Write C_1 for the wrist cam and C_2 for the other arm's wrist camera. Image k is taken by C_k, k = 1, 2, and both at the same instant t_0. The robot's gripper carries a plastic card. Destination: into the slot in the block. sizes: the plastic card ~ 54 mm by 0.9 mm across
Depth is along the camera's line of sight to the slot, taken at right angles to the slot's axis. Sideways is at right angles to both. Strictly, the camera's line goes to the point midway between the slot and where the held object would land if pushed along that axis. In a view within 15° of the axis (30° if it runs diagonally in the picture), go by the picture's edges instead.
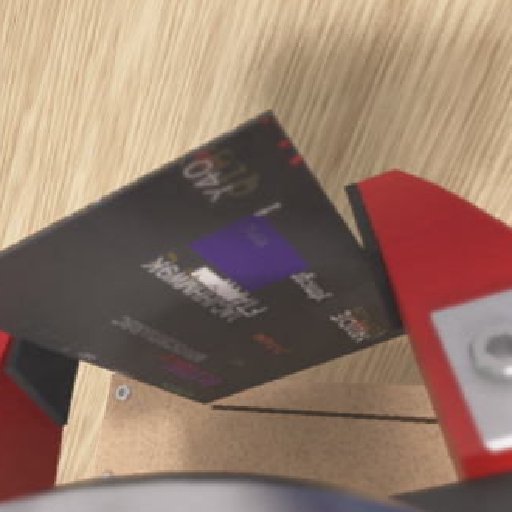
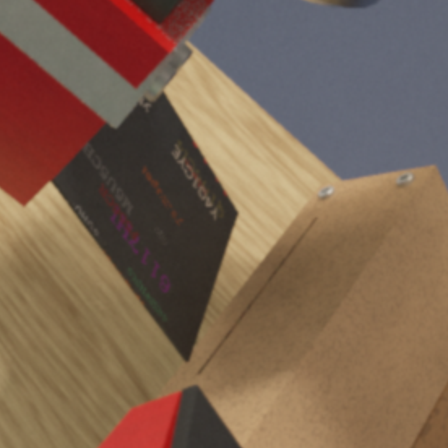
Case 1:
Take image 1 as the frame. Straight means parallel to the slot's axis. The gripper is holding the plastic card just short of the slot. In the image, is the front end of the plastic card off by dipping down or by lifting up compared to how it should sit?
up

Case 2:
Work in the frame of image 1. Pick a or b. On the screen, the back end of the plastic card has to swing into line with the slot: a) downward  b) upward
b

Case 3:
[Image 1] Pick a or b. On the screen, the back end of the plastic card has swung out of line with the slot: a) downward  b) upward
a

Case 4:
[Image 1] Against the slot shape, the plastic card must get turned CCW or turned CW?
CW

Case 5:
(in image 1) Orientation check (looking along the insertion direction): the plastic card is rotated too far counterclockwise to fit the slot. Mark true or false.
True

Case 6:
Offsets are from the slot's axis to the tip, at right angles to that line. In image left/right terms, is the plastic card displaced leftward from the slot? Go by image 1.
Yes

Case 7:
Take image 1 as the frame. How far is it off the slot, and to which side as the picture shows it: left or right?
0.7 mm to the left

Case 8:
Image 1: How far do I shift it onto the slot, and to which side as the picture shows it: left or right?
0.7 mm to the right

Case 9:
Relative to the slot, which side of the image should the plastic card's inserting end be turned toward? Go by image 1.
Left

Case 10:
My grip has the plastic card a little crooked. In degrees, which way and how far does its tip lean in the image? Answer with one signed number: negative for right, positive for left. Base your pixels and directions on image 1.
-3°

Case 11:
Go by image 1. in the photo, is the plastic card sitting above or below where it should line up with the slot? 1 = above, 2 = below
1

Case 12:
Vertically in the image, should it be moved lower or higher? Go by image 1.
Lower

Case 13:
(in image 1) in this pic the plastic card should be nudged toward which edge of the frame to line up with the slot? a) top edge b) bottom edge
b
